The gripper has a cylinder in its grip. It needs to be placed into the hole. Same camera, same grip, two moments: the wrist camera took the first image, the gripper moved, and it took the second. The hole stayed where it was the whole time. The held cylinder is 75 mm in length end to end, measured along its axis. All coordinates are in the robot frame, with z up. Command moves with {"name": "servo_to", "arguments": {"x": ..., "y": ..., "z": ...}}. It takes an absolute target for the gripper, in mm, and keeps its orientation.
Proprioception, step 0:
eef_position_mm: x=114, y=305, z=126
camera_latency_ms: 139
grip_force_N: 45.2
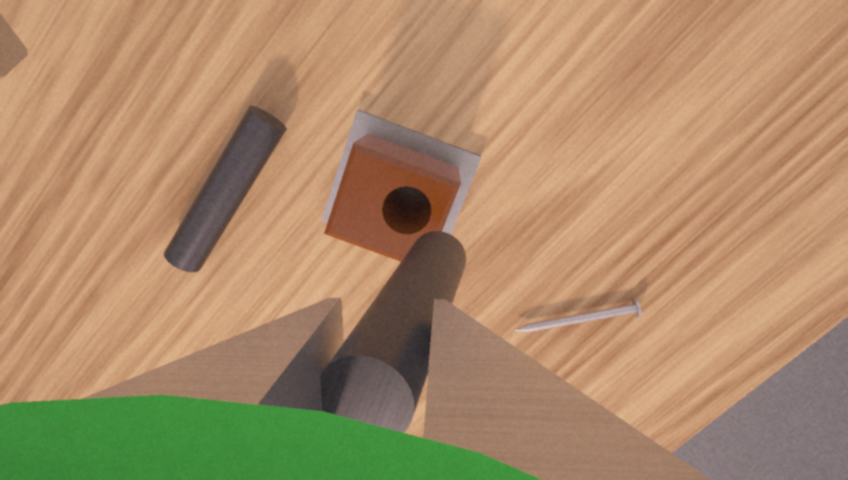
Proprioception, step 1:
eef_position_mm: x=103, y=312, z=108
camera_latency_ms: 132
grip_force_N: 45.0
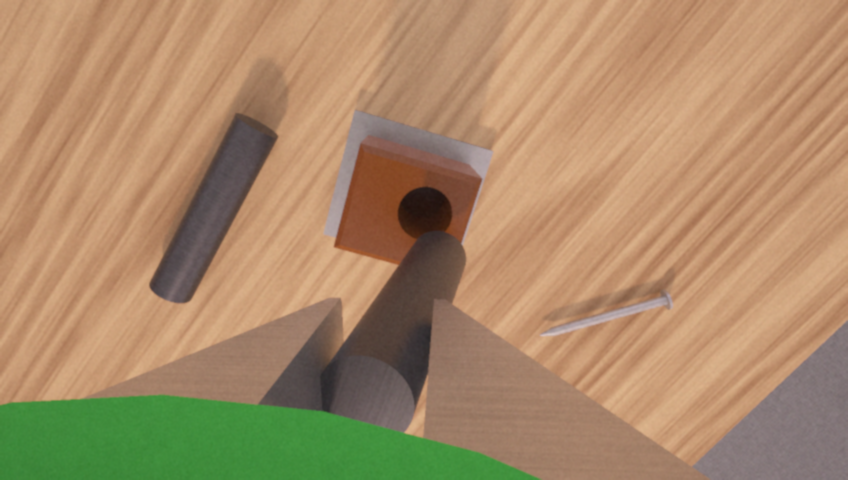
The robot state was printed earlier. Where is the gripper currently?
x=103, y=312, z=108

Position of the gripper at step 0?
x=114, y=305, z=126
